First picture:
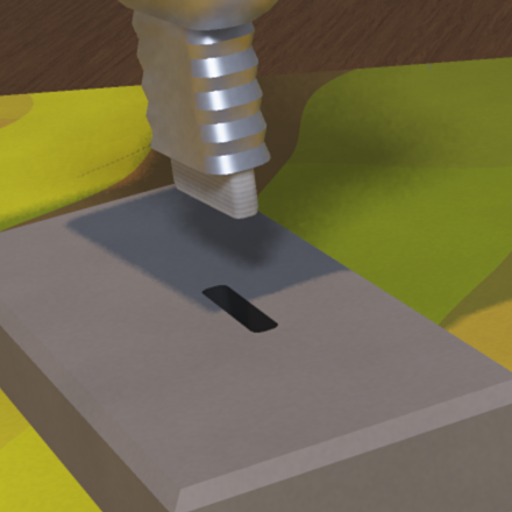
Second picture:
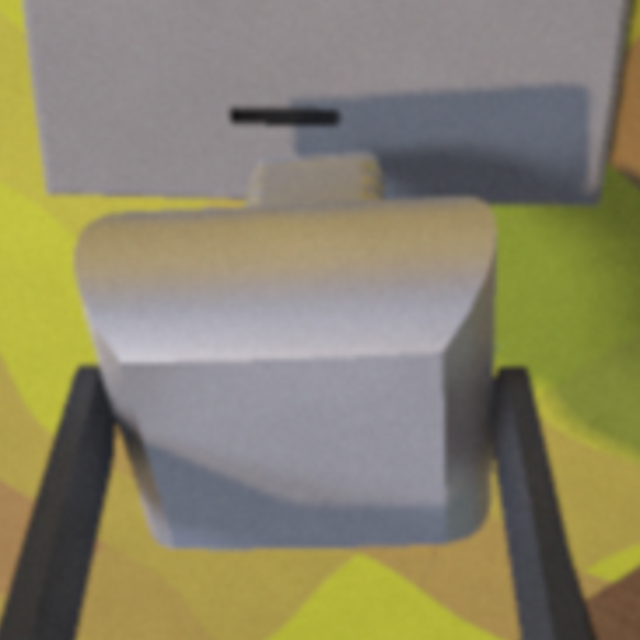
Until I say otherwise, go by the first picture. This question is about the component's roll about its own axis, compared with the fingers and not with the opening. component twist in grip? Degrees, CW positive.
-4°
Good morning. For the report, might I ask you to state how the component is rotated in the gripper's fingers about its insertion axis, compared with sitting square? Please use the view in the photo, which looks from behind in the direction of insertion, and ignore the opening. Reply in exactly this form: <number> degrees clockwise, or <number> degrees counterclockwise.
4 degrees counterclockwise
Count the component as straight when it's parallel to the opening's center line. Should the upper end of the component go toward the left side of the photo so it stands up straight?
Yes
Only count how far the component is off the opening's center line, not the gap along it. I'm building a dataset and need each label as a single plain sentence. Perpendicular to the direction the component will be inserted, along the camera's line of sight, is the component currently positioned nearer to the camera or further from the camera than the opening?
It is positioned further from the camera.
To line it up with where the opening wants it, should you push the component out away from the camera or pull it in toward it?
Pull in
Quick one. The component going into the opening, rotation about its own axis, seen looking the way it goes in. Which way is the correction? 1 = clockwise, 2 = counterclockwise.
1
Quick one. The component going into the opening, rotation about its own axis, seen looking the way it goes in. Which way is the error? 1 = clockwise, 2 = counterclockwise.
2
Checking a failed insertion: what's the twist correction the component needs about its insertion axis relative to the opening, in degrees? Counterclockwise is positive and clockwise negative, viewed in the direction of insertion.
-5°
